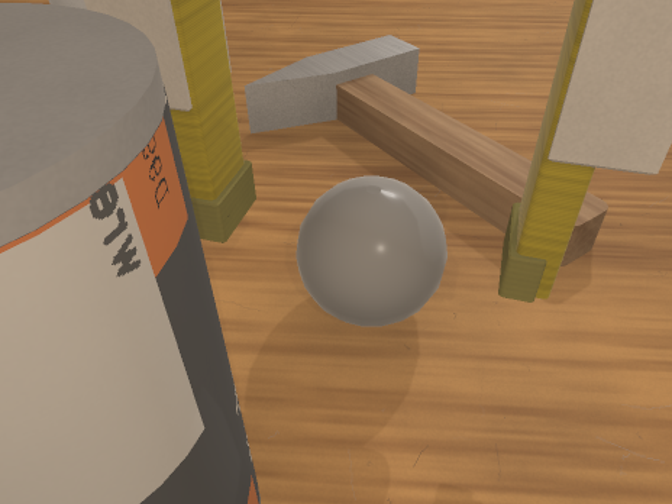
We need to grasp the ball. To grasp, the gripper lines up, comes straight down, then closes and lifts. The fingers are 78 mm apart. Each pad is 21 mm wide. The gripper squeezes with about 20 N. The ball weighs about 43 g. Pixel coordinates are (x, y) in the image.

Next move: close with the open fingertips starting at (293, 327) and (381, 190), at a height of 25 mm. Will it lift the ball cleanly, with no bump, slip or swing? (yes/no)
yes
